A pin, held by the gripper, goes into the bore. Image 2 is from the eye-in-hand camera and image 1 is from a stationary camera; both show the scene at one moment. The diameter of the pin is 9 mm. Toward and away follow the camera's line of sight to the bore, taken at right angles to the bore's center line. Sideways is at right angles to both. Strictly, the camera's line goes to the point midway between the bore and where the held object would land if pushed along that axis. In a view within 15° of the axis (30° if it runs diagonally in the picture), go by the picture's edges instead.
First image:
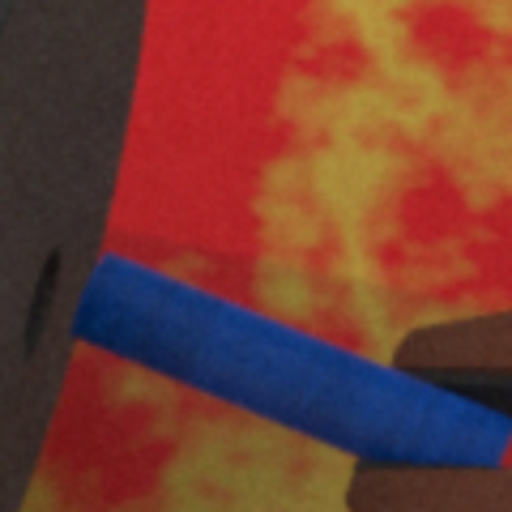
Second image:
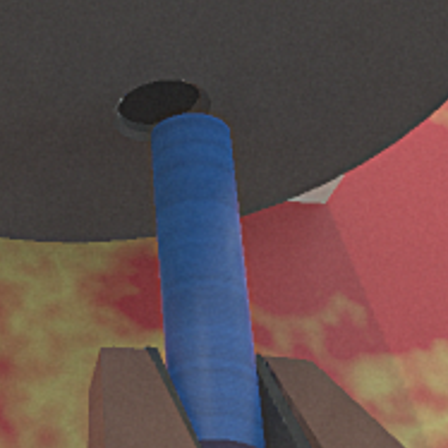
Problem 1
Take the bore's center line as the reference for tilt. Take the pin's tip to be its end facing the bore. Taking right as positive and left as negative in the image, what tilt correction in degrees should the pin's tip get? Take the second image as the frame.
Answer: -8°

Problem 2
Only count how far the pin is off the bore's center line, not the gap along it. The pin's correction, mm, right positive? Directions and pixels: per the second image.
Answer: -2.5 mm

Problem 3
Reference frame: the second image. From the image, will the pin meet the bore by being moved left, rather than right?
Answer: Yes

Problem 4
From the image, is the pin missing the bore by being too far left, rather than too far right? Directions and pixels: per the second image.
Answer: No
